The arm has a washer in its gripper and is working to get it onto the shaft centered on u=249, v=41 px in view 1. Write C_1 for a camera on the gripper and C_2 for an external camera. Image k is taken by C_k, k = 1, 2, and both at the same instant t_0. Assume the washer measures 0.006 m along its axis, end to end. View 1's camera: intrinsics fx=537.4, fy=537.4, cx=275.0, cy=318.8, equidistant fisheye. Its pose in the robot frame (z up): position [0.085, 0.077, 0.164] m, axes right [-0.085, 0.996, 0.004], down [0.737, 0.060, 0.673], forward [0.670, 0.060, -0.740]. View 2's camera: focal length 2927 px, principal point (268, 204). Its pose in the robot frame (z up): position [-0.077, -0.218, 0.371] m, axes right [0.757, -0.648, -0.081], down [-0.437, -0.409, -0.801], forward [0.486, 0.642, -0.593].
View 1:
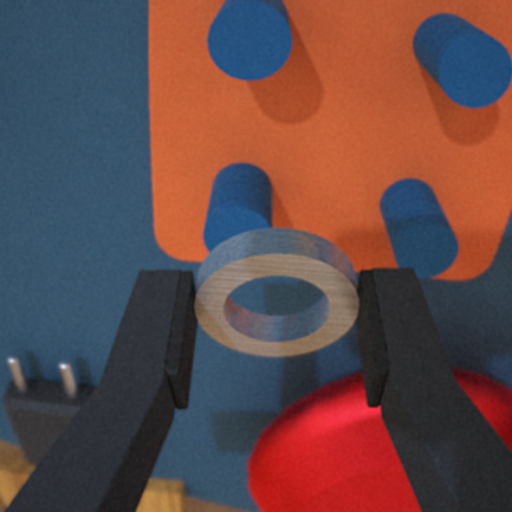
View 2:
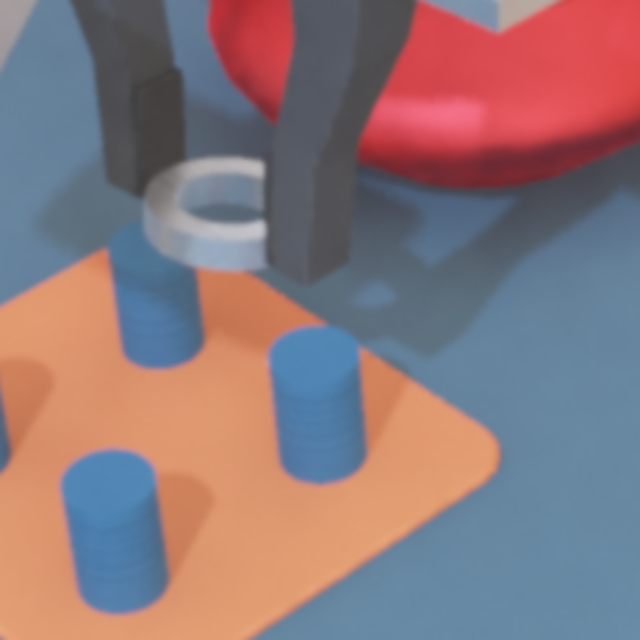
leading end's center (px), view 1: (276, 284)
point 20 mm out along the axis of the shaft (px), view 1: (244, 71)
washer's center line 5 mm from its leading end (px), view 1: (276, 307)
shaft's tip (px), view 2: (107, 480)
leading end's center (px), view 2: (228, 229)
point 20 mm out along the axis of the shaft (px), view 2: (93, 383)
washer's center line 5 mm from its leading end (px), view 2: (229, 202)
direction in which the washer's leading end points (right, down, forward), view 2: [-0.04, 0.88, 0.48]
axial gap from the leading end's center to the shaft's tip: 0.027 m
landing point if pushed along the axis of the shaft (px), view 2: (243, 358)
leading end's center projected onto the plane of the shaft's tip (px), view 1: (275, 205)
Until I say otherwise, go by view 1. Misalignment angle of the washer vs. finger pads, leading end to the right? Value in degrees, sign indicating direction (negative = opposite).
0
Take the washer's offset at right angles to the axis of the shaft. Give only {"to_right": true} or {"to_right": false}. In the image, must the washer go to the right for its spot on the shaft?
{"to_right": false}
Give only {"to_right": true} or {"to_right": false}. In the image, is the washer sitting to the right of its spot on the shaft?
{"to_right": true}
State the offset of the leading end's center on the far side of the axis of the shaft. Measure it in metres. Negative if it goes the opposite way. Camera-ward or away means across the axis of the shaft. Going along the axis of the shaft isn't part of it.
+0.034
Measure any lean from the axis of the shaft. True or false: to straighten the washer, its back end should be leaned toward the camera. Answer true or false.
true
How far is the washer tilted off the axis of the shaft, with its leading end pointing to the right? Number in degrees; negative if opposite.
-1
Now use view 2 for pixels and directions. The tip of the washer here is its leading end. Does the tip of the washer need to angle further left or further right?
Further right
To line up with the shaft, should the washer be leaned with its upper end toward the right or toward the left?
Its upper end should be leaned toward the left.
